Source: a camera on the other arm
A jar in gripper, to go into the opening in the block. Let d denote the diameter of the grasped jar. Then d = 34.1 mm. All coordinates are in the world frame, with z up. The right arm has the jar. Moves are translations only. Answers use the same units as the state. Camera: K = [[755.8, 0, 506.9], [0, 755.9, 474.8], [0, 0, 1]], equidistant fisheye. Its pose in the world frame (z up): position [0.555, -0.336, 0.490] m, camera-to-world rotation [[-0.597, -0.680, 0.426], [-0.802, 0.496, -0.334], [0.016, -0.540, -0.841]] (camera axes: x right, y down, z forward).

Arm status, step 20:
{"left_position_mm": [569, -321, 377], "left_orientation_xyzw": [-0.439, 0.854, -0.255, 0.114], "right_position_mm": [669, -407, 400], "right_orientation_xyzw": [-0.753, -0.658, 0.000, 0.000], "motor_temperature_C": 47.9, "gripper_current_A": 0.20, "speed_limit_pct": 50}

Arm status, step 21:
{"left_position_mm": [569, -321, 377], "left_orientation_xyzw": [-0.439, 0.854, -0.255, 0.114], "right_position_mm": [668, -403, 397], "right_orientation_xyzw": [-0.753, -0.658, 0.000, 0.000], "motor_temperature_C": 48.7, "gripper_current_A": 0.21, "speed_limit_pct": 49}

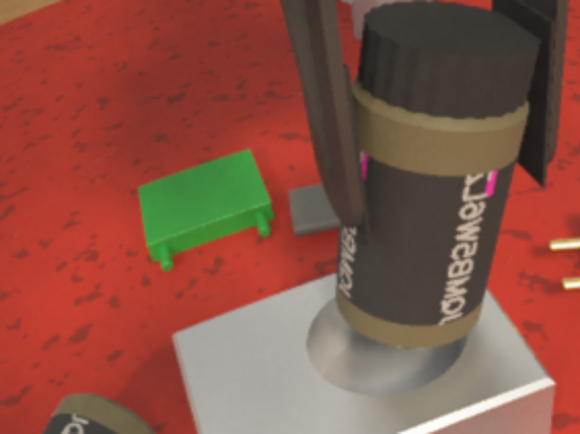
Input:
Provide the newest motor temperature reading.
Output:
48.7 C
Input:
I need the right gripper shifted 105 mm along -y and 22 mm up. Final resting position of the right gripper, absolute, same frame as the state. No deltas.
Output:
[668, -508, 419]
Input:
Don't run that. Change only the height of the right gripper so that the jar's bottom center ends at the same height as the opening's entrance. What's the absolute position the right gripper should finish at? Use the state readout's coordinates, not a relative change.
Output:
[668, -403, 391]
